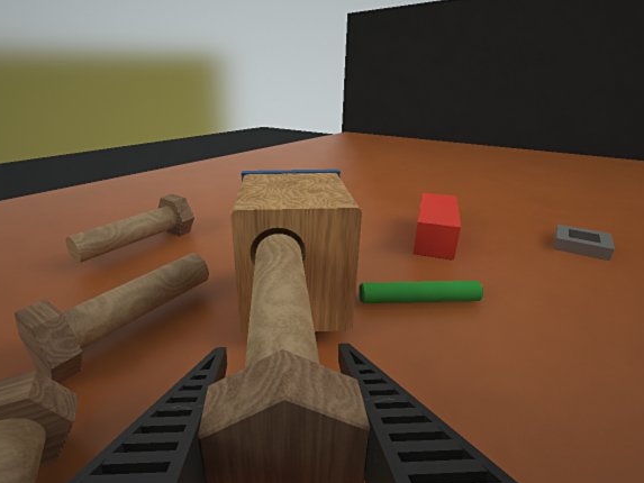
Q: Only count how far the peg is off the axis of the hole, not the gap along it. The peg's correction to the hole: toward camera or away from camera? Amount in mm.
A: Away from camera, 1.2 mm.

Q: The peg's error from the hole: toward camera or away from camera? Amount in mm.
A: Toward camera, 1.2 mm.
